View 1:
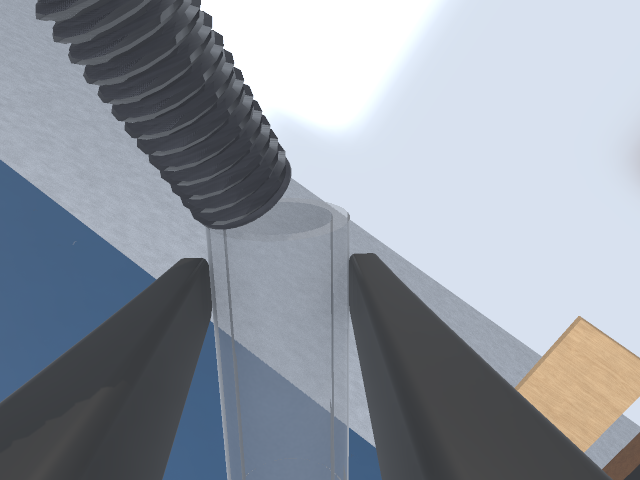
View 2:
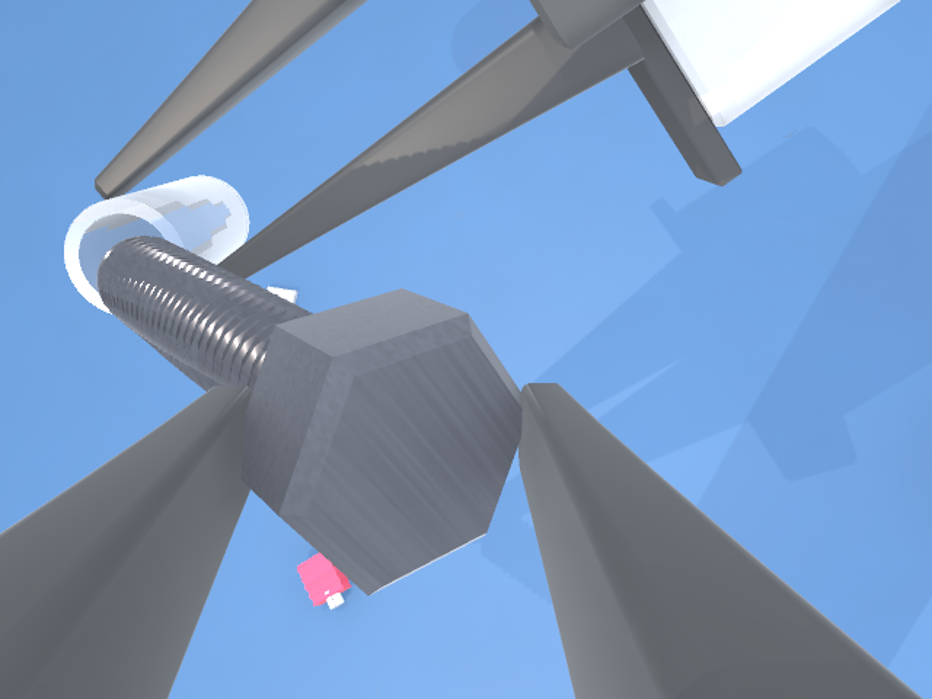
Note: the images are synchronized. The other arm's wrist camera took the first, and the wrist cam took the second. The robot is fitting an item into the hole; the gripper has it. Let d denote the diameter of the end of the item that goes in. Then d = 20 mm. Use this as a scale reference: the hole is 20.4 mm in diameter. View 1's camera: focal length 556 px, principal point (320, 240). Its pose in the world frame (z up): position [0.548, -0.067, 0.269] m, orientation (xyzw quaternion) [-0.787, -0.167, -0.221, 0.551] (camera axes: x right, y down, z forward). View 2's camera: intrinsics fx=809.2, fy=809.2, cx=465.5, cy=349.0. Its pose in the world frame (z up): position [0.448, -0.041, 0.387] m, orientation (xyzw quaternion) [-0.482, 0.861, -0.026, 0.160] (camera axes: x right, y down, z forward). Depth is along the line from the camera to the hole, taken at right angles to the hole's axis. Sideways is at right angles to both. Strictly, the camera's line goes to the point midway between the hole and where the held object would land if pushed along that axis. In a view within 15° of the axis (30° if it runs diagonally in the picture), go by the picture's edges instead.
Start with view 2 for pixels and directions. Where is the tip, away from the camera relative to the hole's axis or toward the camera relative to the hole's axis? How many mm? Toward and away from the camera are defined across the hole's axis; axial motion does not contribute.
3.2 mm toward

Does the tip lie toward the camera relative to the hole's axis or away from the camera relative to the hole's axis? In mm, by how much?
3.2 mm toward

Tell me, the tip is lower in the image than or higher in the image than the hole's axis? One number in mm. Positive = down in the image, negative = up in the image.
5.4

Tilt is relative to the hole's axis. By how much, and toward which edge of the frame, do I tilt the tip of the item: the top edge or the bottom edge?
17° toward the bottom edge

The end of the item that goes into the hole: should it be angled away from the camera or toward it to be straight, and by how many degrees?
Toward the camera, 30°

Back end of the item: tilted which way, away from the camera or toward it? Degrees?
Toward the camera, 30°
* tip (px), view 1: (243, 190)
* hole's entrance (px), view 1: (277, 216)
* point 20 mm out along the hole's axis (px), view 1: (273, 107)
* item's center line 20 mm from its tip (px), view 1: (184, 100)
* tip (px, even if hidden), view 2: (142, 278)
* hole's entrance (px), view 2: (125, 259)
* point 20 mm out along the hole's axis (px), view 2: (90, 276)
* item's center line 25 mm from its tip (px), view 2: (181, 303)
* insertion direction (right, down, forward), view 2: [-0.05, -0.28, 0.96]
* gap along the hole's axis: 5.8 mm
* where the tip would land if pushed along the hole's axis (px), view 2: (151, 273)
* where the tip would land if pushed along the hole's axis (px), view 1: (245, 221)

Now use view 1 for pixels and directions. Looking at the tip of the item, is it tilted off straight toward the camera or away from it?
Away

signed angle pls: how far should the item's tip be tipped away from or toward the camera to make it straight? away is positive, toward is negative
-26°
